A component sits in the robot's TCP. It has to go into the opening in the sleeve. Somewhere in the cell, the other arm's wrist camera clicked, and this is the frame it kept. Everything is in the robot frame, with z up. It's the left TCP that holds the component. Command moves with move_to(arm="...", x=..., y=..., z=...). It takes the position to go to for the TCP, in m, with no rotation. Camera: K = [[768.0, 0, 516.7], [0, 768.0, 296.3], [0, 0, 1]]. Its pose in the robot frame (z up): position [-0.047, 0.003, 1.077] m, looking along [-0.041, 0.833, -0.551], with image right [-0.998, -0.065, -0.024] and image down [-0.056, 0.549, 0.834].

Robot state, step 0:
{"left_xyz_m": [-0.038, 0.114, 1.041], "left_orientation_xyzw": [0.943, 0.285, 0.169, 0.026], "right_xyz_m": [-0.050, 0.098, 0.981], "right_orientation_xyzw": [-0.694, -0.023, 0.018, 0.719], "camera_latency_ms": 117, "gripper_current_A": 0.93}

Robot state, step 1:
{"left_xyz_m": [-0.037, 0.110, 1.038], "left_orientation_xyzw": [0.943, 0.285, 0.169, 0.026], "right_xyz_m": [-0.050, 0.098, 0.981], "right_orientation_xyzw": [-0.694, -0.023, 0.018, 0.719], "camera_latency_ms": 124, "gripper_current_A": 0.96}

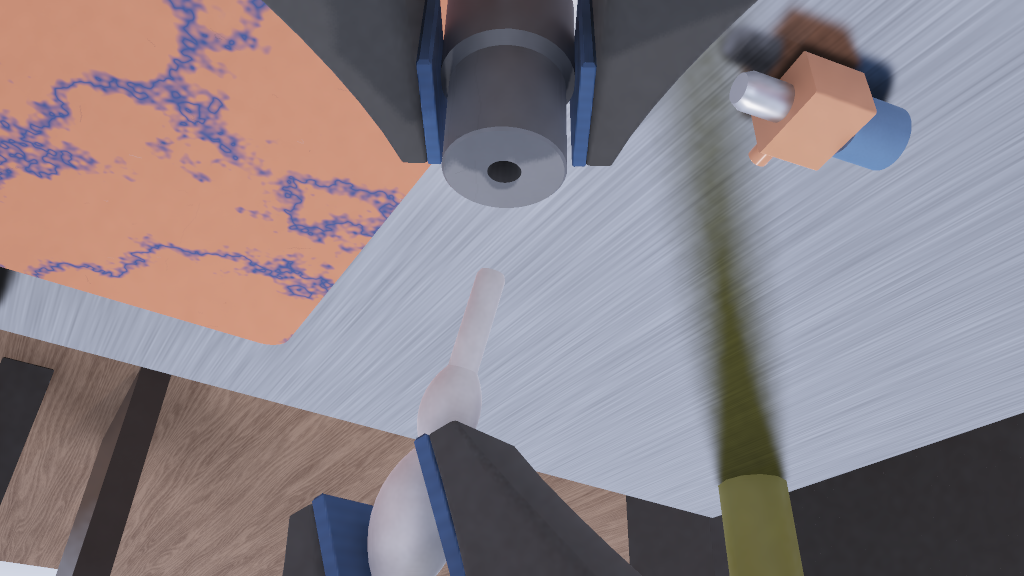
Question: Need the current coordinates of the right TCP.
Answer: [-0.050, 0.098, 0.981]
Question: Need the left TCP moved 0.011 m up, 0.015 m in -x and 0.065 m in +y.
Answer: move_to(arm="left", x=-0.052, y=0.175, z=1.049)
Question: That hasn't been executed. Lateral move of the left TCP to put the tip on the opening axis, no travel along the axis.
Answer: move_to(arm="left", x=-0.038, y=0.101, z=1.039)
